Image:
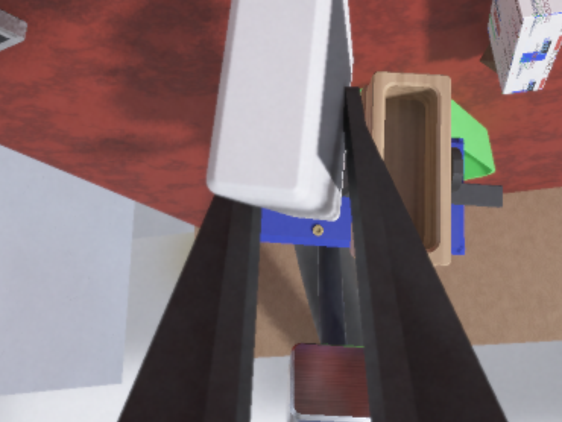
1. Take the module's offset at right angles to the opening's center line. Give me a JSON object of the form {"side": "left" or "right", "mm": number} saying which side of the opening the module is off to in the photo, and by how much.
{"side": "left", "mm": 25.2}
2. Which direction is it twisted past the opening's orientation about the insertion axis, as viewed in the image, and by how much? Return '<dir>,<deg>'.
clockwise,2
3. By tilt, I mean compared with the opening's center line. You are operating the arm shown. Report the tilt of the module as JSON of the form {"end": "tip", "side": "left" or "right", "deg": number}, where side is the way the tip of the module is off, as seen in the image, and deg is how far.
{"end": "tip", "side": "right", "deg": 6}
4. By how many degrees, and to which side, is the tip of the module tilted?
6° to the right
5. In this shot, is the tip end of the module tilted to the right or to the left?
It's tilted to the right.
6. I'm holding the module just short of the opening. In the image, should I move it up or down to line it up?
down
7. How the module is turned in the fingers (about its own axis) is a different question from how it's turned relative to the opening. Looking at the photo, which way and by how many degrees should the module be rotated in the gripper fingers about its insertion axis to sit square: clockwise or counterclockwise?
counterclockwise, 7°
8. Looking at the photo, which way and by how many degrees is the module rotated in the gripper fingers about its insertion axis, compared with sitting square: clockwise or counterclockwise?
clockwise, 7°
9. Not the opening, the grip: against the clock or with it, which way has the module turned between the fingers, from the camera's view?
with
